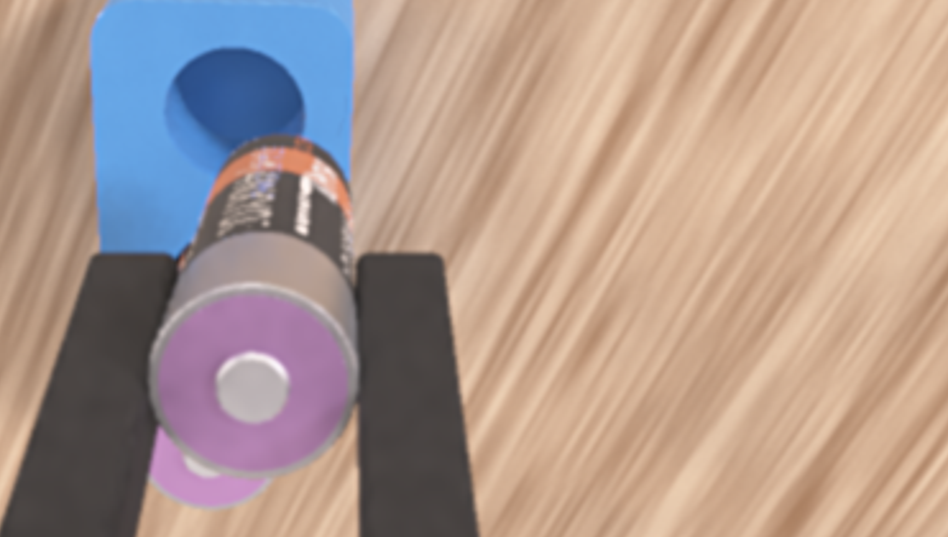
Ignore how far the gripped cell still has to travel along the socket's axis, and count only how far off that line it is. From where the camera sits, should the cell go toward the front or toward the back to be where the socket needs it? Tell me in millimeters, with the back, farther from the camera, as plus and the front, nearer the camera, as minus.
-1.9 mm

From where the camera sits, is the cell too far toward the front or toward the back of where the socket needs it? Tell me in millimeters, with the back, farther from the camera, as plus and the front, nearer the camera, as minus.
+1.9 mm

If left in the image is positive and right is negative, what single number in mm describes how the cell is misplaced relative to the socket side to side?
-9.4 mm

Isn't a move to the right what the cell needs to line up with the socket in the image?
No

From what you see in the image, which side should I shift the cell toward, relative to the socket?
The left

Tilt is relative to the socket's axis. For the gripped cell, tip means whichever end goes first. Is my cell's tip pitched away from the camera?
Yes.

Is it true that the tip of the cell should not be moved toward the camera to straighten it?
No
